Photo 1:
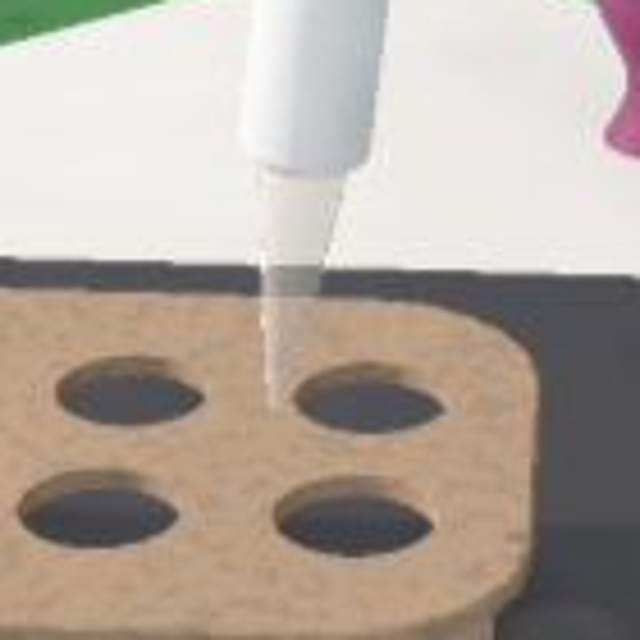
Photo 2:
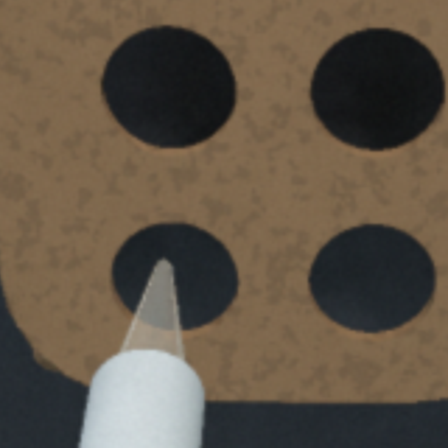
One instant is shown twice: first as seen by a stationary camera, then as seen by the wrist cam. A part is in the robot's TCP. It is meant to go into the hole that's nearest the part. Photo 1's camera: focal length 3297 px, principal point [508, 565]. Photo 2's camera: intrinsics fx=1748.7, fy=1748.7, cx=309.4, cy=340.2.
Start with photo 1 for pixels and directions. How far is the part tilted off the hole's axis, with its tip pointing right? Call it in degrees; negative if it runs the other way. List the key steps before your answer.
Tip at [276, 405]
30 mm back along its center line: [312, 82]
If it were straight, that would be at [270, 80]
The difference has a component of 42.1 px right
At about 12.23 px/mm, that's 42.1 / 12.23 = 3.4 mm
Its tail end leans asin(3.4 / 30) = 7° that way, so its tip points left
So: -7
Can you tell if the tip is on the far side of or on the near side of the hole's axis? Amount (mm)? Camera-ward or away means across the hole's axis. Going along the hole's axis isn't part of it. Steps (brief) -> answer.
Photo 1: tip at [276, 405], hole at [355, 515]
Photo 2: tip at [163, 265], hole at [174, 281]
Let g be the gap along the axis, d the offset away from photo 1's camera, and s the offset to the right in photo 1
s ≈ -6.7 mm
In photo 1 it looks 9.5 mm out along the axis: 0.87 g + 0.49 d + 0.01 s = 9.5
In photo 2 it looks -1.4 mm across the axis (right is positive): 0.96 d + 0.27 s = -1.4
Solving: g = 10.8 mm, d = 0.4 mm
So: 0.4 mm to the far side
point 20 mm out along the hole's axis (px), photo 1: [354, 310]
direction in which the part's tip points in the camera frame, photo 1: [-0.13, 0.86, 0.50]
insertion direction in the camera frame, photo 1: [-0.02, 0.86, 0.51]
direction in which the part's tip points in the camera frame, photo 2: [0.00, -0.55, 0.84]
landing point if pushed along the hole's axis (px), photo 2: [171, 226]
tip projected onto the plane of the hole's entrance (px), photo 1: [278, 513]
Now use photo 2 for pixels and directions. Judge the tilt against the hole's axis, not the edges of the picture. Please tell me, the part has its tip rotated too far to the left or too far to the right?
Too far to the left.
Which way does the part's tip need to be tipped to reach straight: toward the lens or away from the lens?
Away from the lens, by 6°.
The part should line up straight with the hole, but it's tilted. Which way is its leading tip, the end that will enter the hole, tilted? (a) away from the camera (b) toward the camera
b
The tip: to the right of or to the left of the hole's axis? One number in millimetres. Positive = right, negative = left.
-1.4
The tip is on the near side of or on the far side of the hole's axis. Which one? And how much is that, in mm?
6.6 mm to the near side
